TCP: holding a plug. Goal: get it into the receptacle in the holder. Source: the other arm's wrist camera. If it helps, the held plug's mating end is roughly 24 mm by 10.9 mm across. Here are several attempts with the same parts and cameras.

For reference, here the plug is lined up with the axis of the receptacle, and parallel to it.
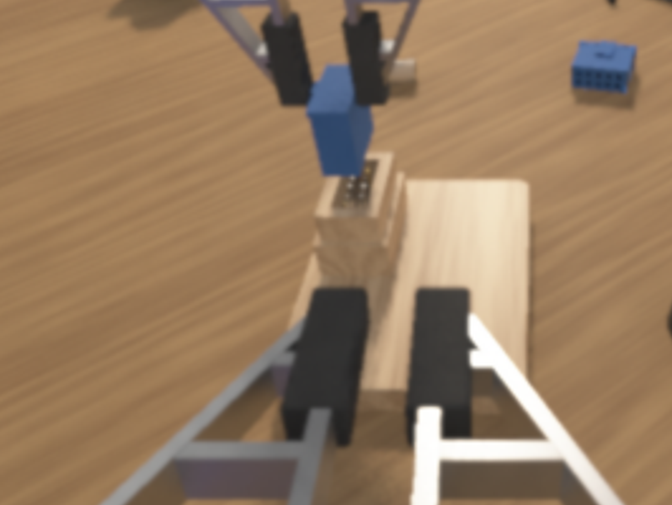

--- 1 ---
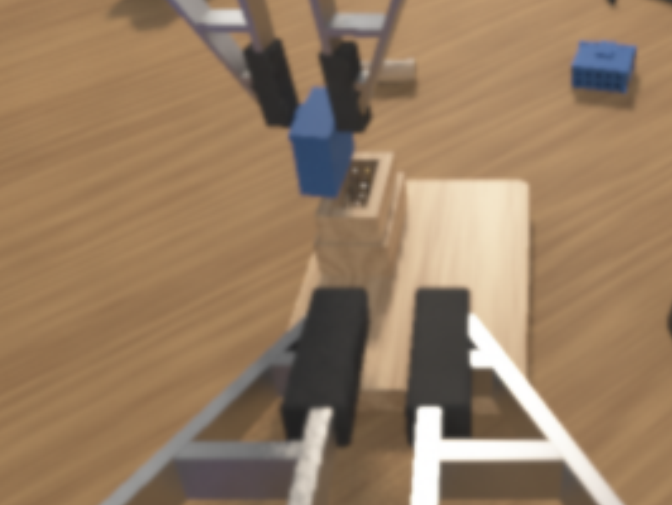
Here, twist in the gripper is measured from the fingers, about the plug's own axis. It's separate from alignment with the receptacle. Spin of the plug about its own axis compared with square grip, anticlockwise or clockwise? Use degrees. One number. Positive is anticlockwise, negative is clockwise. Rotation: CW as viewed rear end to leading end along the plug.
7.9
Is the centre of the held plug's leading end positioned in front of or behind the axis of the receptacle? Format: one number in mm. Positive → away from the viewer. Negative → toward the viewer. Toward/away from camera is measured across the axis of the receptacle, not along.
3.1
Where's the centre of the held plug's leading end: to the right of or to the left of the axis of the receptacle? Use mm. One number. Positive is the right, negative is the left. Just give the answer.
-7.3
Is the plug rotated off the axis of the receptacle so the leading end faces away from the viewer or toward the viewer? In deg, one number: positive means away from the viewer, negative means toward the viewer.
1.3
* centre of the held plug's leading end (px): x=328, y=172
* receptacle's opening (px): x=355, y=182

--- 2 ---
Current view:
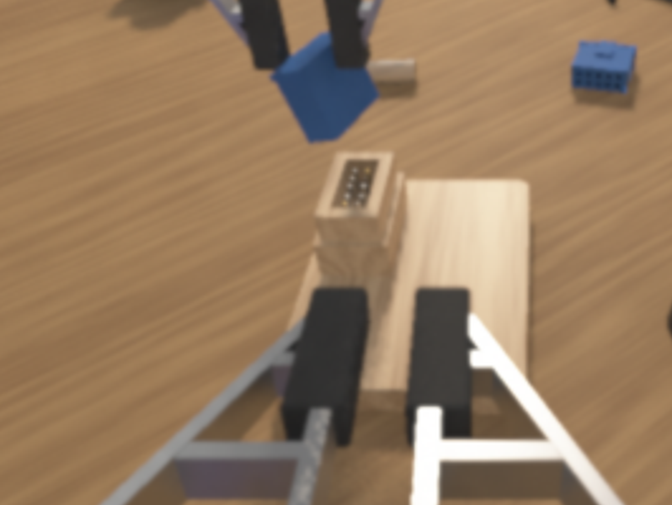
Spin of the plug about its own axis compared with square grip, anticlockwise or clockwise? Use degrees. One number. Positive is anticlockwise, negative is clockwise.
-20.8
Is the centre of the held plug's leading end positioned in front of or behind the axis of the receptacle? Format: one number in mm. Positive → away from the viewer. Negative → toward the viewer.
2.3
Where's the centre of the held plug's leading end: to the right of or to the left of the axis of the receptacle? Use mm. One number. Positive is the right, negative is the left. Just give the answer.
0.7
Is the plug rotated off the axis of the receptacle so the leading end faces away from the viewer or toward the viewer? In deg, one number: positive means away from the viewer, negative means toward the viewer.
-11.7
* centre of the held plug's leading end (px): x=345, y=119
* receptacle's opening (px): x=355, y=182

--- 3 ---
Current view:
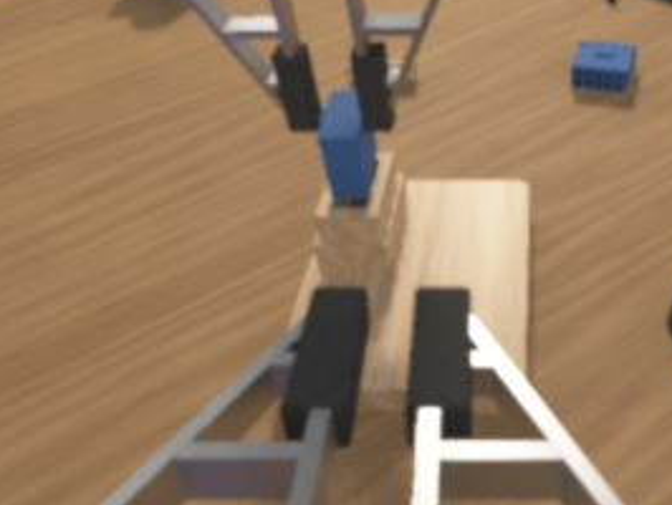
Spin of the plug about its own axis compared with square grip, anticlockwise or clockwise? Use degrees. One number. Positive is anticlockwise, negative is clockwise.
2.9
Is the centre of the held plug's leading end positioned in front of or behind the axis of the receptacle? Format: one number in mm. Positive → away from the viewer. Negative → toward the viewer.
2.2
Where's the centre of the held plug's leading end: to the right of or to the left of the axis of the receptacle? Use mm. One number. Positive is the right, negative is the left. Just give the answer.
0.5
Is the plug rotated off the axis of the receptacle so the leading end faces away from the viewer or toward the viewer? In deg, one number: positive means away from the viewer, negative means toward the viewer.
0.0
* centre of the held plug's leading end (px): x=355, y=174
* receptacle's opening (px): x=355, y=182
